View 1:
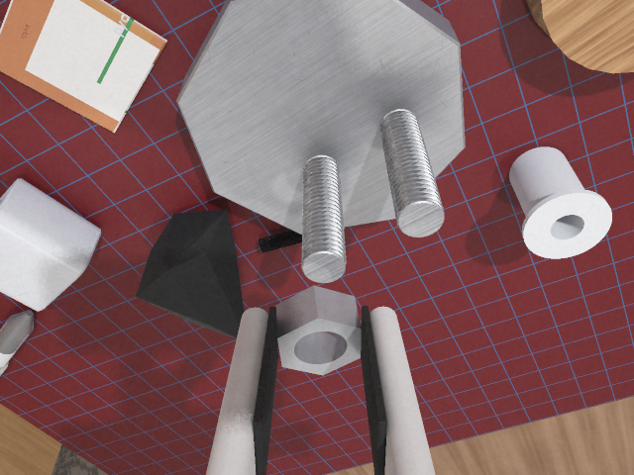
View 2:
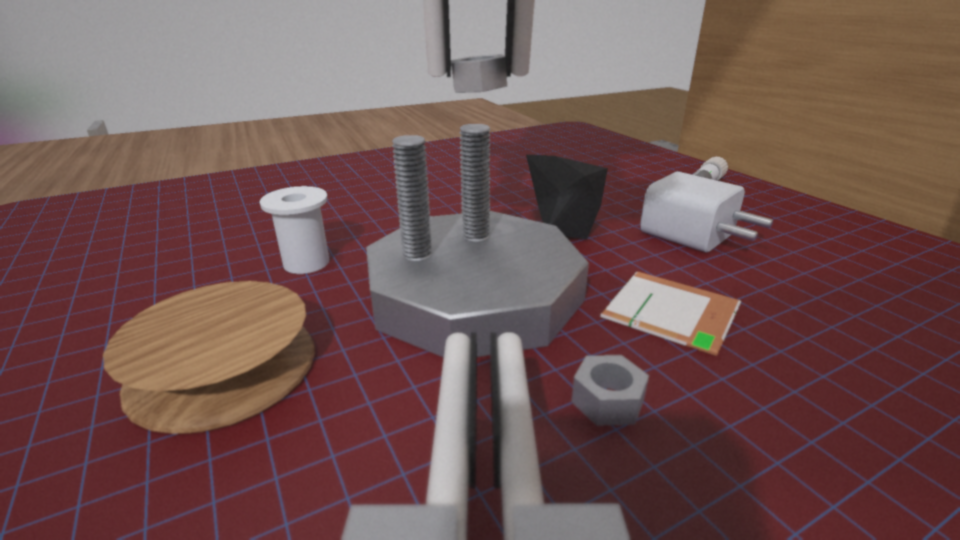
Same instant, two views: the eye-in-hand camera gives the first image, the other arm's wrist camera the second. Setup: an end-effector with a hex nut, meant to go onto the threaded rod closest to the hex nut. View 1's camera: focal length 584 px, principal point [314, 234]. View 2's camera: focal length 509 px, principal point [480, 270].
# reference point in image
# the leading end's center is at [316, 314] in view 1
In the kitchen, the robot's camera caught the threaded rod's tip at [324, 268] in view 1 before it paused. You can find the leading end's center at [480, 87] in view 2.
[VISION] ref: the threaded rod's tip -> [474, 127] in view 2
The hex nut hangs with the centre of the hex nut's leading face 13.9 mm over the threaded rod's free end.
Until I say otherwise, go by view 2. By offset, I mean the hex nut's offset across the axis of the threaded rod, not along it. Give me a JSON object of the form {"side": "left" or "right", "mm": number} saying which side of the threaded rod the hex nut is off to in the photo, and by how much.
{"side": "right", "mm": 2.1}
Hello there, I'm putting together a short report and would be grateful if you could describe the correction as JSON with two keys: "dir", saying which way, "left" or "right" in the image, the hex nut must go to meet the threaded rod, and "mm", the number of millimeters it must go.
{"dir": "left", "mm": 2.1}
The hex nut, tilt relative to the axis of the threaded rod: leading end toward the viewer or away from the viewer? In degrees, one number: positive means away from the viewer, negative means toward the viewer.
-1
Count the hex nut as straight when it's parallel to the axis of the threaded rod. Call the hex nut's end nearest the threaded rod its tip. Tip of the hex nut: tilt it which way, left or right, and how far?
6° to the left
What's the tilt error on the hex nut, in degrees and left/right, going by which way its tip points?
6° right
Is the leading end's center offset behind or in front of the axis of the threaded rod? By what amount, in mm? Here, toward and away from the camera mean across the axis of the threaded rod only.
behind, 2.5 mm
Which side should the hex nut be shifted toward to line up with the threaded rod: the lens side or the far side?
the lens side
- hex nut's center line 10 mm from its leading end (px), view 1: [320, 347]
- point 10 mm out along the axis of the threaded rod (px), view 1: [324, 296]
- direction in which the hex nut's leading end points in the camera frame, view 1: [-0.10, -0.67, 0.74]
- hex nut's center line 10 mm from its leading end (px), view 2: [477, 58]
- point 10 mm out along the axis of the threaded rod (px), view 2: [474, 100]
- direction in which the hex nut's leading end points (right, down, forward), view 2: [0.10, 0.88, 0.47]
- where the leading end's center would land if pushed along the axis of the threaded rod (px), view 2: [480, 125]
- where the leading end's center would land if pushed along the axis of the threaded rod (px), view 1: [315, 275]
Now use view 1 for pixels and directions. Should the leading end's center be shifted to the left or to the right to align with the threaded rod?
right
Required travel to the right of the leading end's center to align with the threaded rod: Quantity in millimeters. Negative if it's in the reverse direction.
2.2
